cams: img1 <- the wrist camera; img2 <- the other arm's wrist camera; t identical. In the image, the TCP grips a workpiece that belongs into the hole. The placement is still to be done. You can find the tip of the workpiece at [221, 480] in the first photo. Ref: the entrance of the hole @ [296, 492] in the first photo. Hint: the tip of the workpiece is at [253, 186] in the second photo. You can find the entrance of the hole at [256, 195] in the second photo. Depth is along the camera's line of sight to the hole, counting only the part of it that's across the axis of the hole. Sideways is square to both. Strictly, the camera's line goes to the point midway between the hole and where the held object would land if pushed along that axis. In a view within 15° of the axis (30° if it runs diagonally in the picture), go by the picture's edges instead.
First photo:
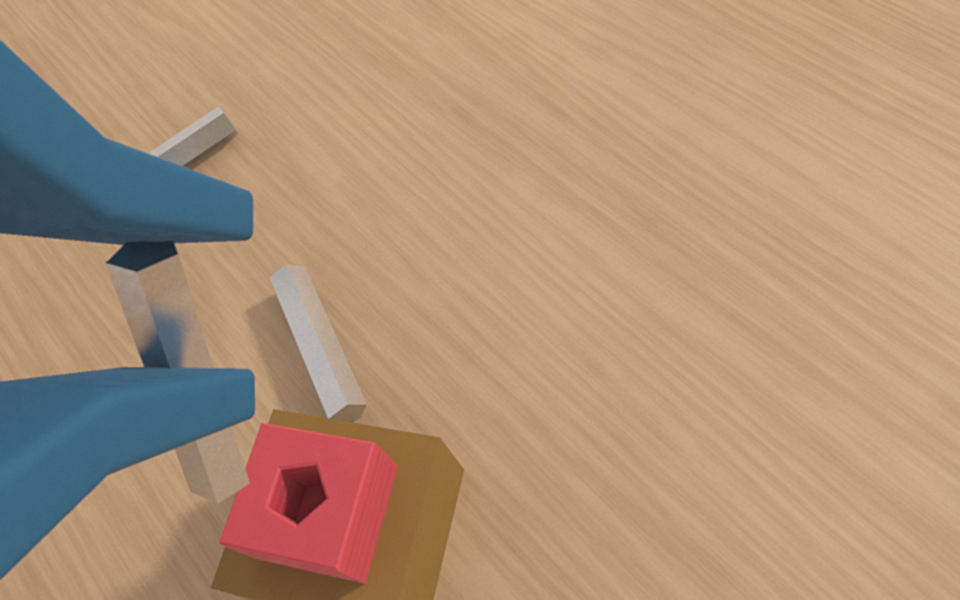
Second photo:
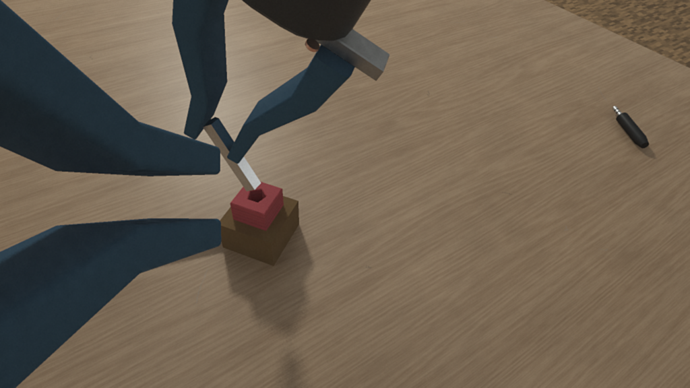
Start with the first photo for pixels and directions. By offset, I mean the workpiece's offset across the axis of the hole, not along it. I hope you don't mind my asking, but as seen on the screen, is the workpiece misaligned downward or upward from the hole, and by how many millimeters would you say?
Downward, 4.3 mm

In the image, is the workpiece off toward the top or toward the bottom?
Bottom

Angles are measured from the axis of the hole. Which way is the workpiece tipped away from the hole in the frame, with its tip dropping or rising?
dropping

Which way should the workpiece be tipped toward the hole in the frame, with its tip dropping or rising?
rising

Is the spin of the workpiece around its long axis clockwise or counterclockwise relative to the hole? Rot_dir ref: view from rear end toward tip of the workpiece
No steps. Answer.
counterclockwise

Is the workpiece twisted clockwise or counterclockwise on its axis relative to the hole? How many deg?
counterclockwise, 7 degrees

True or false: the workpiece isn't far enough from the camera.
False

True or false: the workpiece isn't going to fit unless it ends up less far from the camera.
True
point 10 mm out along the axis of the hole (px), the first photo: [271, 476]
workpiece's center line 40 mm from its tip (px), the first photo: [145, 256]
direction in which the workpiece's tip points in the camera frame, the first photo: [0.05, 0.82, 0.57]
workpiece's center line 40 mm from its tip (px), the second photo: [211, 122]
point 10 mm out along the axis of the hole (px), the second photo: [254, 182]
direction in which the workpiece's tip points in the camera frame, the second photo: [0.40, 0.75, 0.53]
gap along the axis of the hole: 13.9 mm
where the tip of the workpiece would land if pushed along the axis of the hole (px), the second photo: [255, 203]
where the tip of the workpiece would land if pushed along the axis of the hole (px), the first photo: [260, 502]

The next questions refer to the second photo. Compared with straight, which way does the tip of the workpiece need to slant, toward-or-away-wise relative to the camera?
Away from the camera

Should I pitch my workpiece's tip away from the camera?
Yes.
